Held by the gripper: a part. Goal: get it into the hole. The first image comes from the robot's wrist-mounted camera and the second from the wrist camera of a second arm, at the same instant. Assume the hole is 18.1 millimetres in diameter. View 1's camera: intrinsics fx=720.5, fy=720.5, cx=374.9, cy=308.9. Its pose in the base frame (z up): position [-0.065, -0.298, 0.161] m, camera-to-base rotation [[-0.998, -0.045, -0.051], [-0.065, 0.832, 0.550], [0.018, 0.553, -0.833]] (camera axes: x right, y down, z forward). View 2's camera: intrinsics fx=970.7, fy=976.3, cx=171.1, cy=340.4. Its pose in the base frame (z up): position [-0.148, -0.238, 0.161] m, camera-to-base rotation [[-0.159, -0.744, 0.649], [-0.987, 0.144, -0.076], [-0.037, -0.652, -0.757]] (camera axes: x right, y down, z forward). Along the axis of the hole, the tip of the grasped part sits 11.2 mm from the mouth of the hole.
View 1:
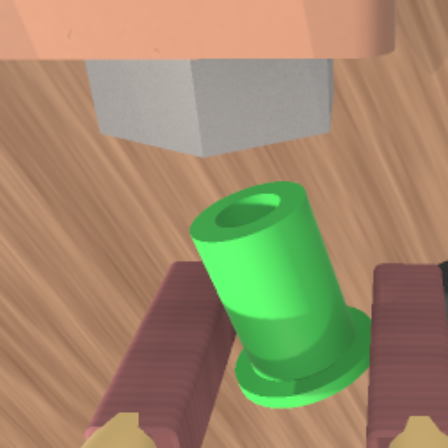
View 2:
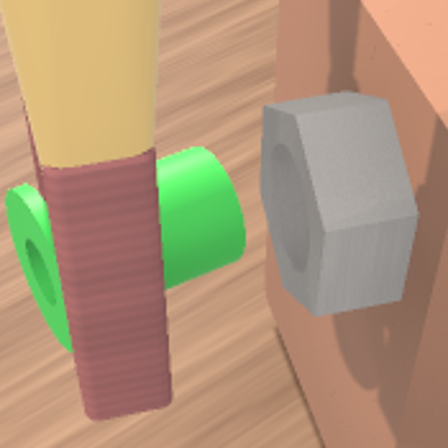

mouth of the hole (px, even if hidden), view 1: (225, 111)
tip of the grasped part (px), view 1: (247, 210)
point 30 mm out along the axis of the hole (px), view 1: (248, 308)
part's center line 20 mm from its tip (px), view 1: (297, 331)
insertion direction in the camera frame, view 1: [0.00, -0.83, -0.55]
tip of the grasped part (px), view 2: (214, 204)
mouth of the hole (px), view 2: (288, 209)
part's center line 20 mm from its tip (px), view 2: (76, 258)
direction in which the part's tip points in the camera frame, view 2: [0.88, -0.38, 0.29]
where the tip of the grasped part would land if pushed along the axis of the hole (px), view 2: (296, 190)
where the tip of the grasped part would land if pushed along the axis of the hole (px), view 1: (238, 125)
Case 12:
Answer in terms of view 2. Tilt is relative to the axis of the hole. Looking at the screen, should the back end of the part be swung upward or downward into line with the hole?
upward
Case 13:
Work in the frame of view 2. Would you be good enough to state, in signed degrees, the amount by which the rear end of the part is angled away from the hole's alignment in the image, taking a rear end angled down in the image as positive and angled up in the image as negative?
+10°
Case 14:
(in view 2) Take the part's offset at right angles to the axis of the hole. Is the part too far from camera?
No
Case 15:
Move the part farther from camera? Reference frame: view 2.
Yes
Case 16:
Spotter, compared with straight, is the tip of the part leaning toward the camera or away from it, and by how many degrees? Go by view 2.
Away from the camera, 12°
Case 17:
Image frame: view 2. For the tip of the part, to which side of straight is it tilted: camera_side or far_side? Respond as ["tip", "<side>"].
["tip", "far_side"]
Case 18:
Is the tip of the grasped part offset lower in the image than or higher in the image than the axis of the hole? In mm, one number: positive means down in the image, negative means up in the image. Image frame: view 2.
-2.3
